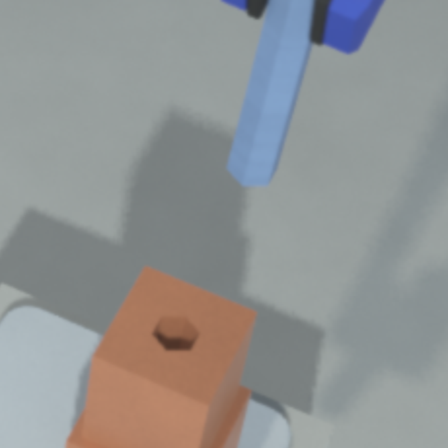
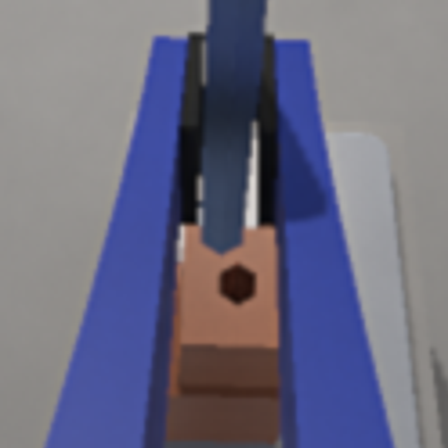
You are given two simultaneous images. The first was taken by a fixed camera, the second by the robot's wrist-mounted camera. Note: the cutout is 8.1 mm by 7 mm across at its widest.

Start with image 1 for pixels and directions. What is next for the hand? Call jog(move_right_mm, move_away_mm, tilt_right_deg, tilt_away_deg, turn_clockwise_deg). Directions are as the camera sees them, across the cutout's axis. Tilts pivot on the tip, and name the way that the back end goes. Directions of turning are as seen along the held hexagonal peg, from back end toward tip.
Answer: jog(-6.5, -4.6, -2, 0, -1)
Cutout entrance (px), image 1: x=175, y=333
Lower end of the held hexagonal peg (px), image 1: x=251, y=170
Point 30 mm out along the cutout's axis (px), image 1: x=198, y=216
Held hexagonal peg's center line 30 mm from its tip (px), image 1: x=289, y=29
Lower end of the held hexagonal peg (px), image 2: x=221, y=232
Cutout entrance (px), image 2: x=238, y=283
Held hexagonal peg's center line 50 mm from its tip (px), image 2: x=232, y=70
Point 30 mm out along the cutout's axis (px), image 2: x=250, y=217
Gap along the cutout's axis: 37.9 mm
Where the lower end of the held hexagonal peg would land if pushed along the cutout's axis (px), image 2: x=209, y=315
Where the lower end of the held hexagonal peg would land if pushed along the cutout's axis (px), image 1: x=218, y=320

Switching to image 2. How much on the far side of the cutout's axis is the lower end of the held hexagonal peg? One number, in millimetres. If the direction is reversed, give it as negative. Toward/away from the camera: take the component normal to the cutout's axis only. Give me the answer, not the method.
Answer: -6.7

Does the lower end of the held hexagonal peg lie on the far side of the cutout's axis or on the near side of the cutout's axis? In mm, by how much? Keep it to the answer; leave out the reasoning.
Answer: Near side, 6.7 mm
